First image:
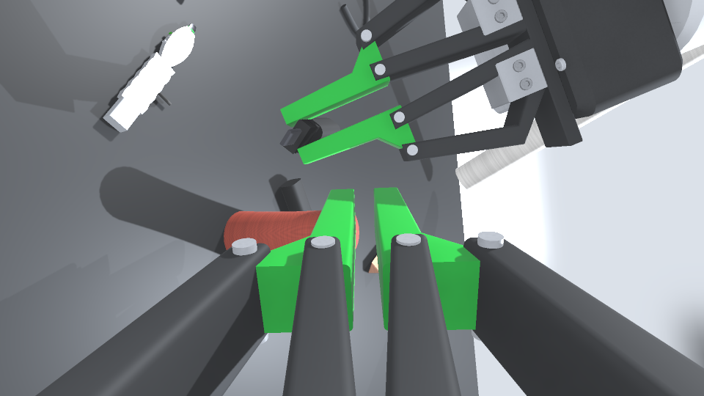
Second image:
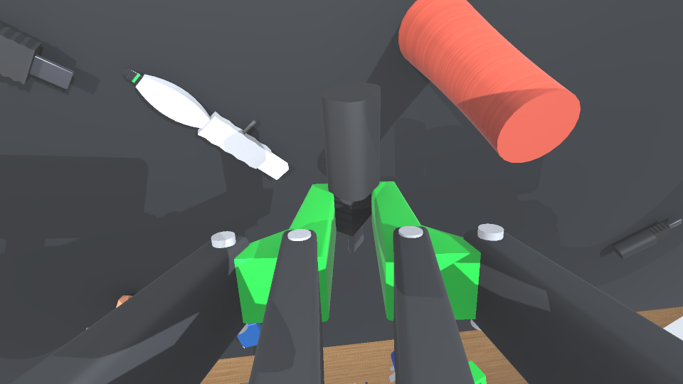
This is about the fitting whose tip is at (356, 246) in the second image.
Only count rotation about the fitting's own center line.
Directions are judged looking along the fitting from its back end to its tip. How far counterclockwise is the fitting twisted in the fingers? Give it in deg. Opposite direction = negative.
-30
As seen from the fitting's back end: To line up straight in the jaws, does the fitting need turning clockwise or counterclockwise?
Counterclockwise
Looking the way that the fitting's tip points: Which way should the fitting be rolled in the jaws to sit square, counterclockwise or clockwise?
Counterclockwise
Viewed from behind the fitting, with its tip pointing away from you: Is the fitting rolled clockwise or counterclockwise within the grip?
Clockwise
